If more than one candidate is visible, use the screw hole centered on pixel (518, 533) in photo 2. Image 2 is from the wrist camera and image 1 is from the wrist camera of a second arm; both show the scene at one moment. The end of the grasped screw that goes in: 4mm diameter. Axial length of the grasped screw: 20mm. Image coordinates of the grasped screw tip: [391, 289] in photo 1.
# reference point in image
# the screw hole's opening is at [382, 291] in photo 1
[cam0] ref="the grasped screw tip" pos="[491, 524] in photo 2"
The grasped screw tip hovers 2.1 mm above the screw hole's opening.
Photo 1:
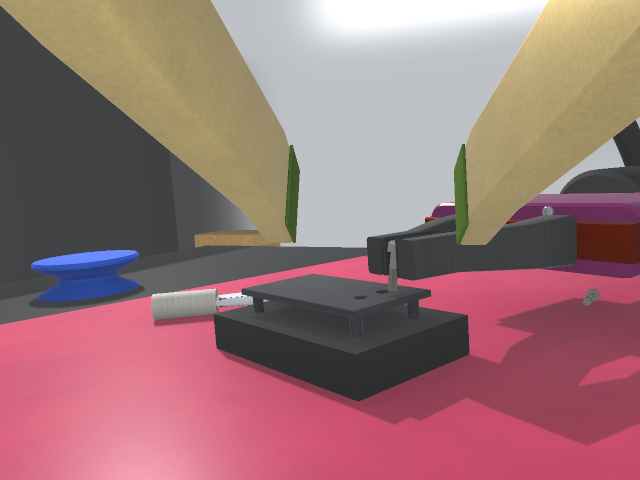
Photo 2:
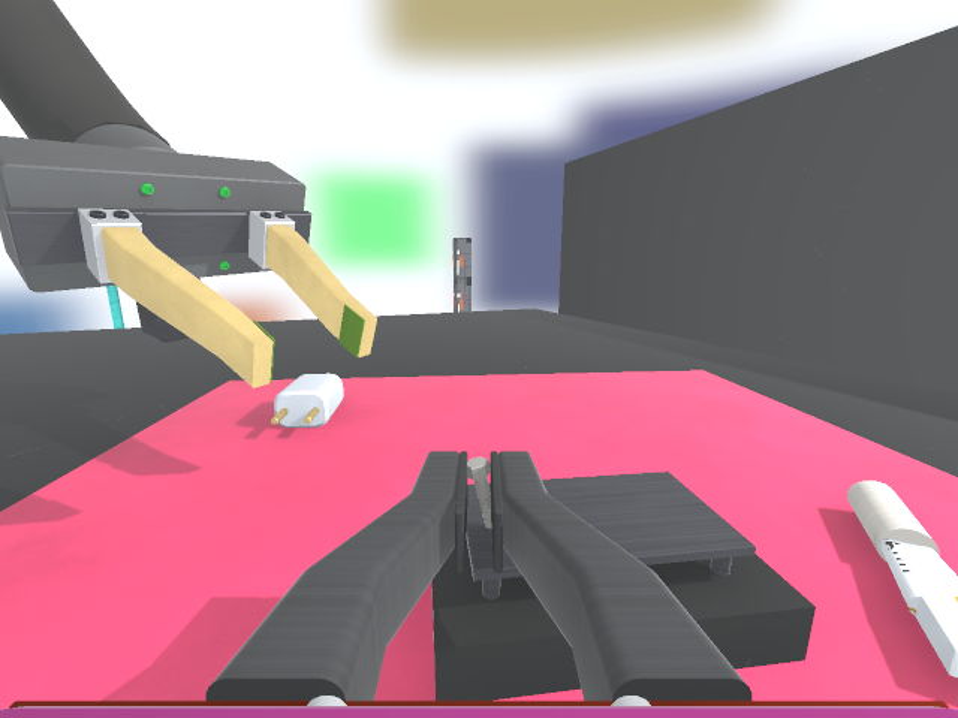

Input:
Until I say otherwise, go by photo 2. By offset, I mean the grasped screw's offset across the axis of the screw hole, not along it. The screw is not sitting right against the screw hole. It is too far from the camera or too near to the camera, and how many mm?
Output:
Too far from the camera, by 0.8 mm.
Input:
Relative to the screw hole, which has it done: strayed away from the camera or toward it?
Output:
away
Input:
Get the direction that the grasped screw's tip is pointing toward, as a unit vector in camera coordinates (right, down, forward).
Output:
[0.22, 0.95, 0.23]
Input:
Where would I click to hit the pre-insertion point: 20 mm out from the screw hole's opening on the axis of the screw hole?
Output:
[519, 470]
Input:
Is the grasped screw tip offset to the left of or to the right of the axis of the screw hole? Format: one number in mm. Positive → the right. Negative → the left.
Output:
-7.8
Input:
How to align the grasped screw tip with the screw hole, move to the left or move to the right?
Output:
Right
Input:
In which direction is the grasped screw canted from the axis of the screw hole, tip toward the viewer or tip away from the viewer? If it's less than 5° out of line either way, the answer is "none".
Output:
none
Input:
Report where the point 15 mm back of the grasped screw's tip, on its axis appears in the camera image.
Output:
[480, 479]
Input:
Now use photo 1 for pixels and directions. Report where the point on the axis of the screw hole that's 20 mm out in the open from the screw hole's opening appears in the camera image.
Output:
[380, 245]
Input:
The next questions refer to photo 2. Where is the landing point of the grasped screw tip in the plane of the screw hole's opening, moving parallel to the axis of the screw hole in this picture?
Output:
[491, 531]
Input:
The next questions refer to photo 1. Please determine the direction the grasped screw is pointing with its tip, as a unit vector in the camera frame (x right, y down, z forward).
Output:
[-0.06, 0.96, 0.28]
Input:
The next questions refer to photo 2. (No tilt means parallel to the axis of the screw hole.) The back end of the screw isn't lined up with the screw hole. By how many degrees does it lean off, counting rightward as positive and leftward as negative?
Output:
-13°
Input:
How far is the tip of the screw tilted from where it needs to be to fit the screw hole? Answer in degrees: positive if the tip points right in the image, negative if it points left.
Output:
+13°
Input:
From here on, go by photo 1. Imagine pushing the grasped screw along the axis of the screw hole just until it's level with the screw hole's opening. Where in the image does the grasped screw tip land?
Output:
[392, 294]
